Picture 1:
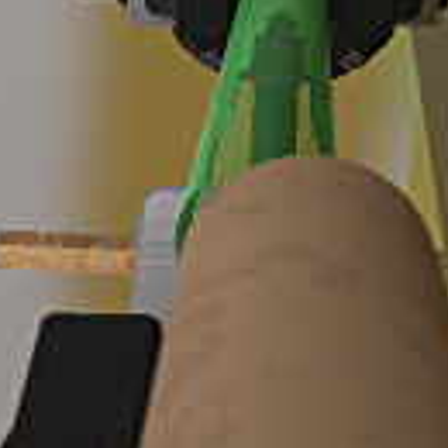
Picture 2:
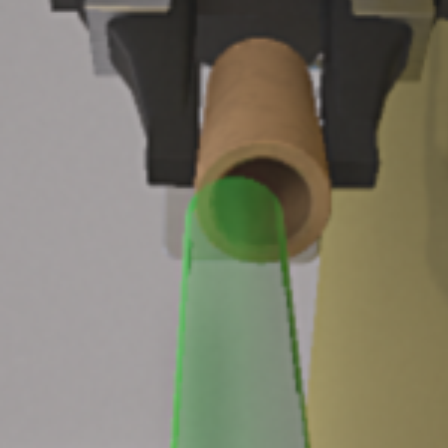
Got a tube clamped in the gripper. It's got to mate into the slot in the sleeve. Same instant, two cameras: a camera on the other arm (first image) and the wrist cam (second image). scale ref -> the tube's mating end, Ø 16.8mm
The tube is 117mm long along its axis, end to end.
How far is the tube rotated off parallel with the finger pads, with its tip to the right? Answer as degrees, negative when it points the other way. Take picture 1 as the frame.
-2
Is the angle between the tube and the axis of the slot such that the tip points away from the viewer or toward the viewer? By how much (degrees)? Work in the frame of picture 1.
away, 1°
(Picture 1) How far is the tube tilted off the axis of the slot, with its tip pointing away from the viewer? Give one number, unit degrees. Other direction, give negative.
1
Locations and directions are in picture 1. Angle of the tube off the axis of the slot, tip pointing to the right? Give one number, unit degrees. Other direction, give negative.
-1
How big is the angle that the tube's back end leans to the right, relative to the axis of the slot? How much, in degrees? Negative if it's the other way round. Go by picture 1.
1
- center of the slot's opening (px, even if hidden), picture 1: [308, 274]
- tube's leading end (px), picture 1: [257, 248]
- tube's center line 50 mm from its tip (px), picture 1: [274, 87]
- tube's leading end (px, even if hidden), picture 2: [234, 219]
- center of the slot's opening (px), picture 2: [263, 205]
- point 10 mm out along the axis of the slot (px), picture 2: [263, 233]
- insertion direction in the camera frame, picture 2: [-0.01, -0.57, 0.82]
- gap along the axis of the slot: 5.3 mm
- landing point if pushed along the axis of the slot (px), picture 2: [234, 204]
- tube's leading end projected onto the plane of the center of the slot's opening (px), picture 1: [255, 273]
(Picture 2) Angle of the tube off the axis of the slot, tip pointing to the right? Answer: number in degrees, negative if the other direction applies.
-1
